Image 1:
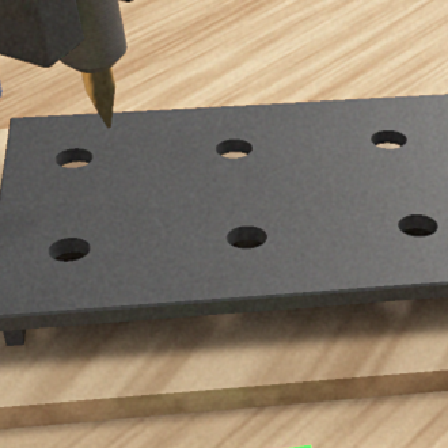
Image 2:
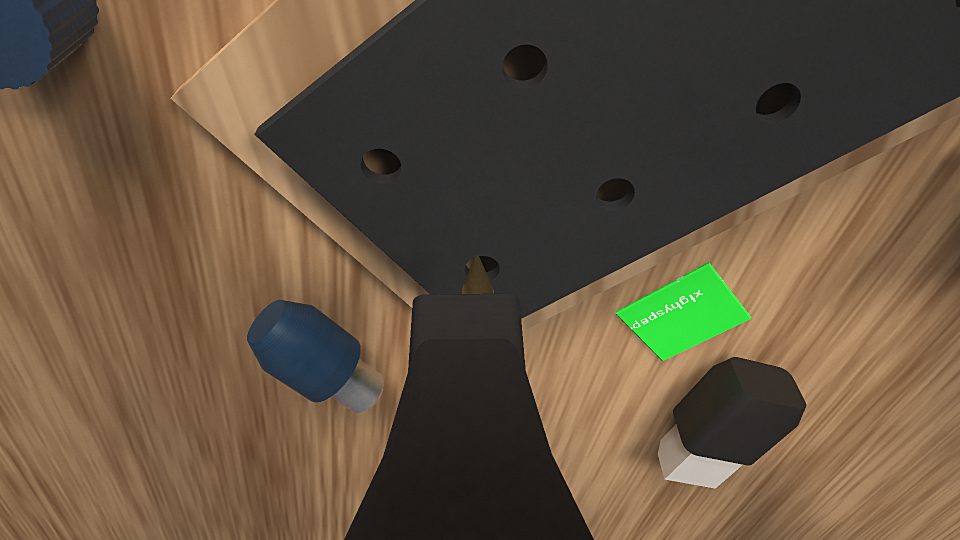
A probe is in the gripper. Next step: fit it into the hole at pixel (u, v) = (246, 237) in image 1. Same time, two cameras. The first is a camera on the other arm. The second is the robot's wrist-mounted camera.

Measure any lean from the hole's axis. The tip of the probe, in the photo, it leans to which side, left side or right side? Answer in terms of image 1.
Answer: right
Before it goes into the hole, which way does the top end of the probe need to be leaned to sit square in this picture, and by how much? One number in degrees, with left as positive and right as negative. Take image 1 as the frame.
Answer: -4°
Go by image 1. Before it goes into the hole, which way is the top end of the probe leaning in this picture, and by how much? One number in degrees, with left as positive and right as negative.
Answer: 4°
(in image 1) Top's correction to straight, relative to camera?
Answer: 5° away from the camera.
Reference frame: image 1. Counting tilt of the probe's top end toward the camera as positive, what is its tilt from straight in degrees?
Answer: 5°
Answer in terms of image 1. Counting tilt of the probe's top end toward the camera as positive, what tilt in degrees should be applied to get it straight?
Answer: -5°
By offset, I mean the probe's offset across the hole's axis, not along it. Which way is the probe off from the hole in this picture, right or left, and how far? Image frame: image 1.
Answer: Left, 22.2 mm
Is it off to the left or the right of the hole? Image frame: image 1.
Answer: left
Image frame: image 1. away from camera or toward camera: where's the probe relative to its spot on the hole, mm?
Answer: away from camera, 14.4 mm
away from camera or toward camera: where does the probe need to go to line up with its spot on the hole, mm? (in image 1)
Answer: toward camera, 14.4 mm
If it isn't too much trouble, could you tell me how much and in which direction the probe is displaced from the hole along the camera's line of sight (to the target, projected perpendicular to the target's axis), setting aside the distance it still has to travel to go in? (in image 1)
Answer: 14.4 mm away from the camera
